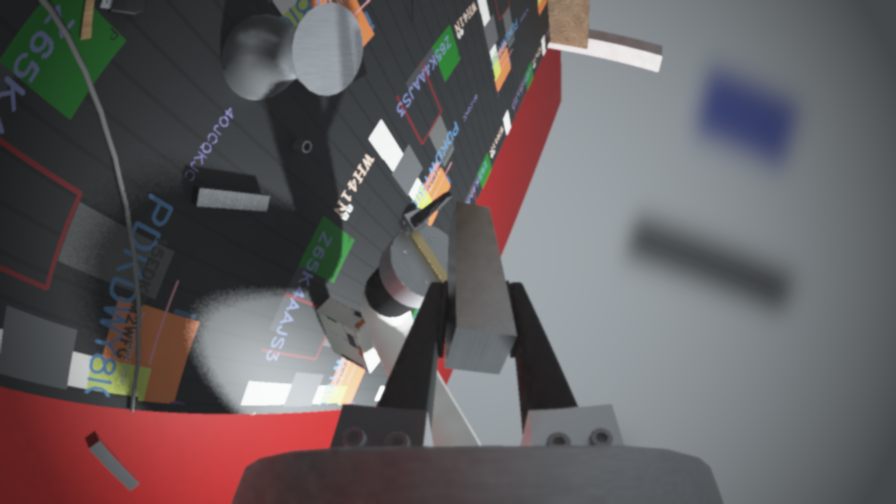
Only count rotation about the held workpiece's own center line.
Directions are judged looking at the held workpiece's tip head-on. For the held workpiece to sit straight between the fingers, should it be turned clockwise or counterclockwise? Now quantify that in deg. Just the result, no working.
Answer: clockwise, 13°
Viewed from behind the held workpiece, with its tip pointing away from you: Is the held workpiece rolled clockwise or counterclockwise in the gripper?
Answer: clockwise
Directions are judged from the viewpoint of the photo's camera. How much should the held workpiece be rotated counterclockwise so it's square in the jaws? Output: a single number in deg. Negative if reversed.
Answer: 13
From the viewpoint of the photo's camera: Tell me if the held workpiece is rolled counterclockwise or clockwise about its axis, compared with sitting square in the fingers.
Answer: clockwise
